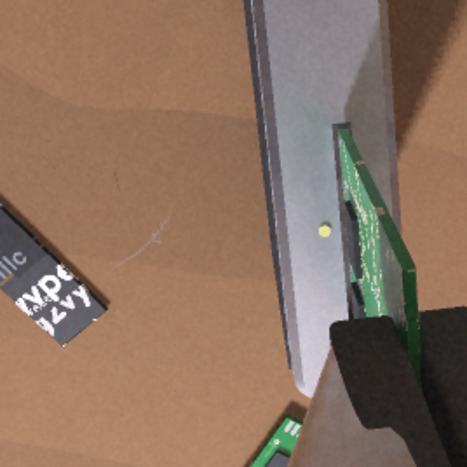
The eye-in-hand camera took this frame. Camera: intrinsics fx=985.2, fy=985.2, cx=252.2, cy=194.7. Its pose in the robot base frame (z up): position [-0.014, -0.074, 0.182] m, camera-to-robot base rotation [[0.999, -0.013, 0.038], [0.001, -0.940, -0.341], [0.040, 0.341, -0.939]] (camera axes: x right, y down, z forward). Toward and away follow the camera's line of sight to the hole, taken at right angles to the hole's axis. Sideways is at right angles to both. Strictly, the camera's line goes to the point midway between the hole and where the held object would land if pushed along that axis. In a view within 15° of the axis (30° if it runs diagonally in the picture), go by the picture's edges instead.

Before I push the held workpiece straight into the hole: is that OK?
Yes. It's lined up and straight, so guide it straight in.
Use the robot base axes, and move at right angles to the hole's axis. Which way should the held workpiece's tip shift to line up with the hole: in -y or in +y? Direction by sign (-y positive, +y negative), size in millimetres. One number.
0
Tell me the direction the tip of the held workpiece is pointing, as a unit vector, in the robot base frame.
[-0.01, 0.00, -1.00]
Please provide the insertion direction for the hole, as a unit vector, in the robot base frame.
[0.00, 0.00, -1.00]
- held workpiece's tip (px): (350, 229)
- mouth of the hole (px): (349, 227)
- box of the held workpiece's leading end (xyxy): [337, 128, 363, 323]
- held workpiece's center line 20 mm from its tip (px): (369, 279)
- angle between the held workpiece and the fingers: 1 deg
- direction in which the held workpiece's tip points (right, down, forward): [-0.05, -0.34, 0.94]
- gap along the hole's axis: 1 mm
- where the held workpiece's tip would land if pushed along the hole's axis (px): (349, 226)
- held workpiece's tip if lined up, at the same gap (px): (351, 230)
